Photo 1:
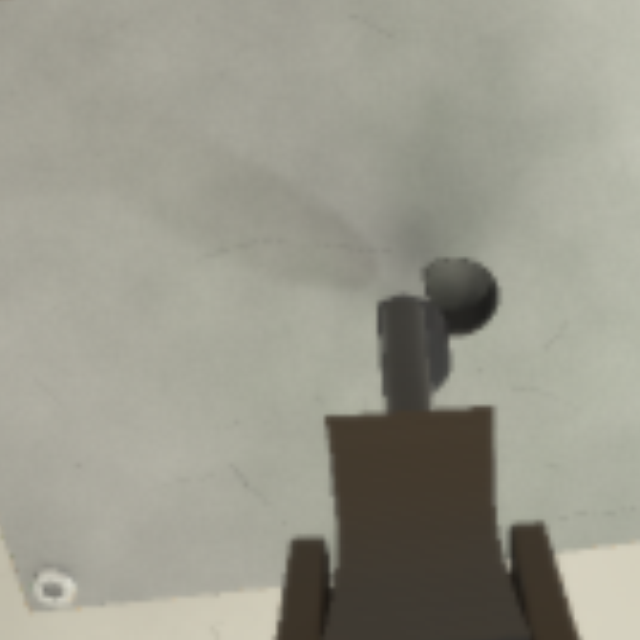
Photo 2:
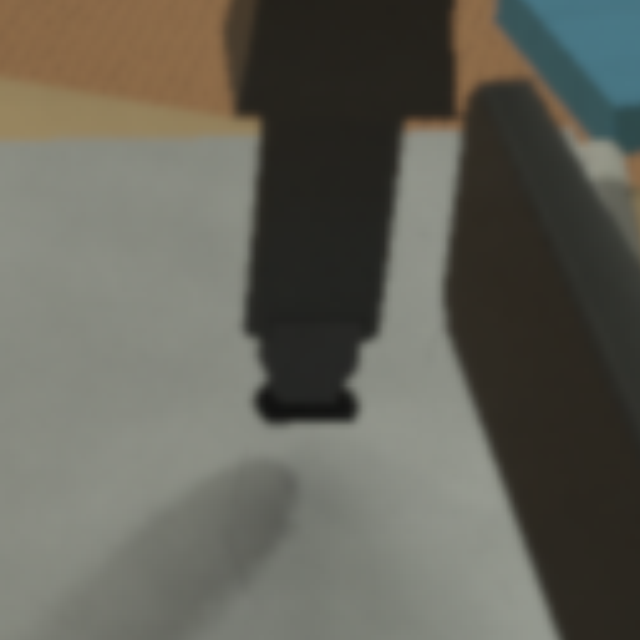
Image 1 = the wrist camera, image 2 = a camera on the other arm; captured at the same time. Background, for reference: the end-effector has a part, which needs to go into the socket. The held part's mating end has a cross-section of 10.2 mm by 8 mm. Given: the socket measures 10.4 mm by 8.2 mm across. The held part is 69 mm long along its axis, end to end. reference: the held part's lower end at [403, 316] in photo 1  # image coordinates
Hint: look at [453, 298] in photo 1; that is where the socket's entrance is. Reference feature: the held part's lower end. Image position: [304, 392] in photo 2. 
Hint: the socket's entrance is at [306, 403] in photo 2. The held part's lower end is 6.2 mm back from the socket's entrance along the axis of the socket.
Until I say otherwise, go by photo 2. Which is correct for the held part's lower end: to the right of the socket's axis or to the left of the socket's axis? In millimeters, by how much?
0 mm

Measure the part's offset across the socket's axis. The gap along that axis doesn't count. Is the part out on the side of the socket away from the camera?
No

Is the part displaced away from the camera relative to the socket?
No

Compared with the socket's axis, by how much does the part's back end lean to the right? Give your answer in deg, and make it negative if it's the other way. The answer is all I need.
0
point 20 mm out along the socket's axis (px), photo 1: [464, 382]
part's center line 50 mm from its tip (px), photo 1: [421, 584]
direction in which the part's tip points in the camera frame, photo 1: [-0.09, -0.50, 0.86]
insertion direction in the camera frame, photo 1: [-0.09, -0.50, 0.86]
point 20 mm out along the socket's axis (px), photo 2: [323, 243]
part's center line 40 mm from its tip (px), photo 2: [340, 45]
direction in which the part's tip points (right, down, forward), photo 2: [-0.01, 0.91, 0.41]
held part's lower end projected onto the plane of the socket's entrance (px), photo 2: [299, 441]
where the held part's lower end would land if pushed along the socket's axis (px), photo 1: [401, 291]
